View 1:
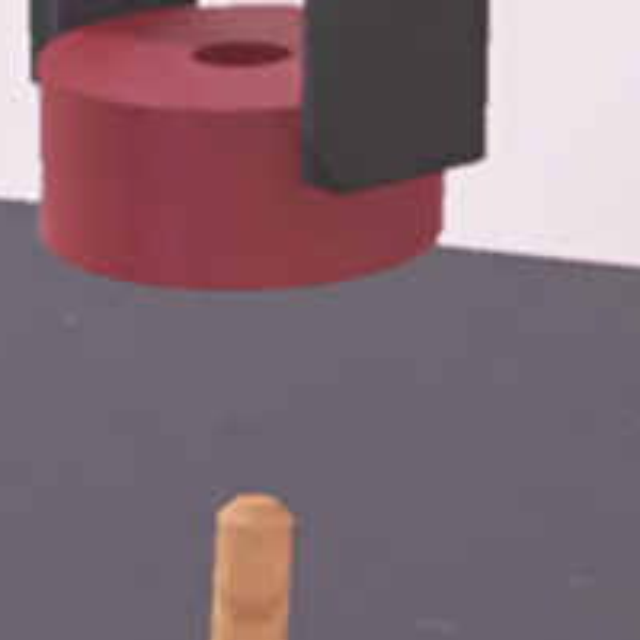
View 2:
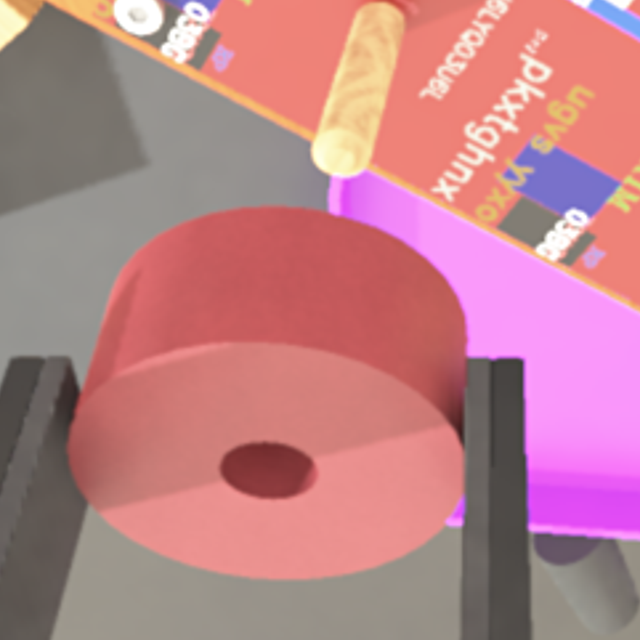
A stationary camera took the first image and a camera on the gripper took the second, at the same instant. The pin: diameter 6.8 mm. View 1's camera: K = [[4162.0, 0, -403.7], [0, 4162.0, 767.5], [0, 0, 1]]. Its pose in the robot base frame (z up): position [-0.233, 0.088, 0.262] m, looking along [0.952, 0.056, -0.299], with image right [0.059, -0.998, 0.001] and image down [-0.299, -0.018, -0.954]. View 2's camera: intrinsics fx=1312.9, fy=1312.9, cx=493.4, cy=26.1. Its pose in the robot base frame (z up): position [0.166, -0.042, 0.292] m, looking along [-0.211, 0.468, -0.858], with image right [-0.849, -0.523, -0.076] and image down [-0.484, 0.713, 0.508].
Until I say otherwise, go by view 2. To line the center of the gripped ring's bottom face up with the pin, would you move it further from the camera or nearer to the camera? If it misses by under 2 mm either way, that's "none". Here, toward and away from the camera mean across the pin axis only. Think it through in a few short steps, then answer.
View 2: leading end at (290, 331), pin at (339, 160)
View 1: leading end at (241, 229), pin at (255, 500)
Let g be the gap along the axis, d the offset away from view 2's camera, and s the offset to the right in view 2
s ≈ 0.2 mm
In view 2 it looks 17.7 mm out along the axis: 0.62 g + 0.79 d = 17.7
In view 1 it looks 24.2 mm out along the axis: 0.97 g - 0.08 d - 0.22 s = 24.2
Solving: g = 25.2 mm, d = 2.6 mm
Answer: Nearer

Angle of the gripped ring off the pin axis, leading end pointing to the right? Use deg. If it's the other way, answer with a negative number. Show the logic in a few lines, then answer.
Leading end at (290, 331)
10 mm back along its center line: (277, 414)
If it were straight, that would be at (268, 406)
The difference has a component of 11.1 px to the right
At about 10.65 px/mm, that's 11.1 / 10.65 = 1.0 mm
Its back end leans asin(1.0 / 10) = 6° that way, so its leading end points to the left
Answer: -6

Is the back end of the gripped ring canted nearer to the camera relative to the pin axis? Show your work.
Leading end at (290, 331)
10 mm back along its center line: (277, 414)
If it were straight, that would be at (268, 406)
The difference has a component of 6.3 px further from the camera
At about 7.38 px/mm, that's 6.3 / 7.38 = 0.9 mm
Its back end leans asin(0.9 / 10) = 5° that way, so its leading end points nearer to the camera
Answer: No
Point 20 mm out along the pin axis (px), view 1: (266, 285)
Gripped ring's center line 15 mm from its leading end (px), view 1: (241, 66)
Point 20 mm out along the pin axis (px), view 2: (304, 276)
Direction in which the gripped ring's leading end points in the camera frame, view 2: [0.00, -0.60, 0.80]
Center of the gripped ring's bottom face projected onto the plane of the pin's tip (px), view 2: (335, 179)
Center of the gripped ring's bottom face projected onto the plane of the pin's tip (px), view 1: (228, 502)
